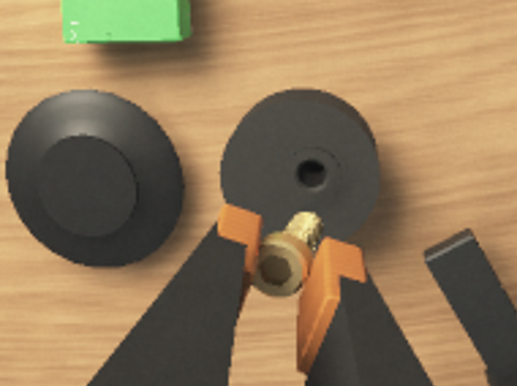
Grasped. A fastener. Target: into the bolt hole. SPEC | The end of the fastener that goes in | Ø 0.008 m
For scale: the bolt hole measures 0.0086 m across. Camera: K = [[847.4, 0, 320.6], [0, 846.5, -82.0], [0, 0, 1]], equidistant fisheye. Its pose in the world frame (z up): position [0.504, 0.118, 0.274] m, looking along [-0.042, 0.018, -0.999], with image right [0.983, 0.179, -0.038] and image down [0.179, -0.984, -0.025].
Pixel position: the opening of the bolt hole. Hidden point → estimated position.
(312, 175)
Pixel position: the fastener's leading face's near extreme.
(309, 212)
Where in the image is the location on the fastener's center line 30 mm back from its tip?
(277, 267)
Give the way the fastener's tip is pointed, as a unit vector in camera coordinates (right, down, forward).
[0.18, 0.08, 0.98]
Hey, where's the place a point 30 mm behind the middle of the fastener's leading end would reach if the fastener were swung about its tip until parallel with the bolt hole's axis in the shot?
(298, 276)
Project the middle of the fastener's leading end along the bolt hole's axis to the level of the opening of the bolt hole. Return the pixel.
(318, 159)
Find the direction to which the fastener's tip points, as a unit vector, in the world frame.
[0.15, -0.03, -0.99]
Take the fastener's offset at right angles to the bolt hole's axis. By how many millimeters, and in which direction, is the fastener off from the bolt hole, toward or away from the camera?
5.4 mm toward the camera
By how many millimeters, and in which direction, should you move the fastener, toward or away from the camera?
5.4 mm away from the camera
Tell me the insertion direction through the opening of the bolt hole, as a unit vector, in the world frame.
[0.00, 0.00, -1.00]
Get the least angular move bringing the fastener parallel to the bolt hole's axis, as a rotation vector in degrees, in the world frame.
[2, 8, 0]
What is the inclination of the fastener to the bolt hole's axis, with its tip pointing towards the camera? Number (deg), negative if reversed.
-2.0
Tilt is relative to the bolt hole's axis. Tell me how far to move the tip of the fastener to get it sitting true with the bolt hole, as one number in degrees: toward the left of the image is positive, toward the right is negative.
8.4°
